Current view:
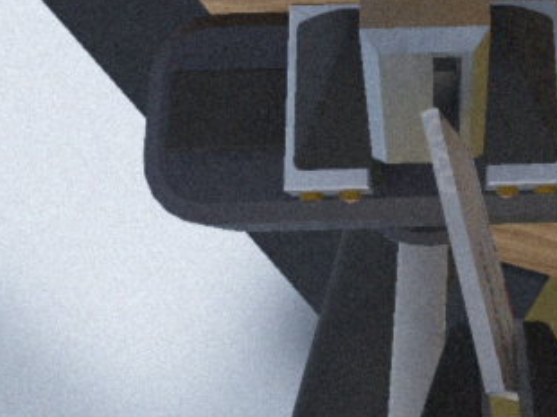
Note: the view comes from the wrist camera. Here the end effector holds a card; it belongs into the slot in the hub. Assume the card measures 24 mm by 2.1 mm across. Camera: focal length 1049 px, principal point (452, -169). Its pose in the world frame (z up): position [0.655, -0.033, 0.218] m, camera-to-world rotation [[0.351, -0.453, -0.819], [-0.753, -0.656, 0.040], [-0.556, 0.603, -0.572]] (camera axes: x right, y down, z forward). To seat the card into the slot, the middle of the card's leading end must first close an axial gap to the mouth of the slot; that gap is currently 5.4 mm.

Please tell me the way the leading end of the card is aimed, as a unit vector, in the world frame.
[-0.14, 0.74, -0.66]
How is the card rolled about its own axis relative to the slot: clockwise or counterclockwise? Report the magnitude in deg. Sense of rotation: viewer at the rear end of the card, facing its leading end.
13 degrees counterclockwise
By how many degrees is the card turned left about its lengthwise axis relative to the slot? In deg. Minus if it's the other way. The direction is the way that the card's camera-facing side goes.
13
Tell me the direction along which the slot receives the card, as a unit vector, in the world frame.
[-0.24, 0.53, -0.81]
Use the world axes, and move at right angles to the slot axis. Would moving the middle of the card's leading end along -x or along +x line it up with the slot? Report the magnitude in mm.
2.4 mm -x
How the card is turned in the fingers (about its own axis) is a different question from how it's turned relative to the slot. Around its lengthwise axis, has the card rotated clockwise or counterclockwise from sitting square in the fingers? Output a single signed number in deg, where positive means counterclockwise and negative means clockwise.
12
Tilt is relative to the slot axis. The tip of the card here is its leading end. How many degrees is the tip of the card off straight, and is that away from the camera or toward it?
11°, toward the camera
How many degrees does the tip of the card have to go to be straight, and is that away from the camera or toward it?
11°, away from the camera
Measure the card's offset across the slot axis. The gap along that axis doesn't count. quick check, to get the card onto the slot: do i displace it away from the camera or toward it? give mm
away from the camera, 2.7 mm
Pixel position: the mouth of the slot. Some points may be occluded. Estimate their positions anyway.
(446, 105)
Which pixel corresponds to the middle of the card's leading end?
(447, 132)
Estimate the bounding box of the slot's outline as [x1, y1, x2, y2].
[432, 56, 461, 148]
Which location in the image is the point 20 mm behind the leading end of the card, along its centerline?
(485, 289)
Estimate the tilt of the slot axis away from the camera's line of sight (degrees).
62
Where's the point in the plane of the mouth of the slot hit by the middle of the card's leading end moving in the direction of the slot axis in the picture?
(446, 96)
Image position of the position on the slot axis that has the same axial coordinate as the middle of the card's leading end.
(448, 141)
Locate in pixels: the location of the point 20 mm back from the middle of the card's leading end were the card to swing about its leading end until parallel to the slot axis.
(452, 286)
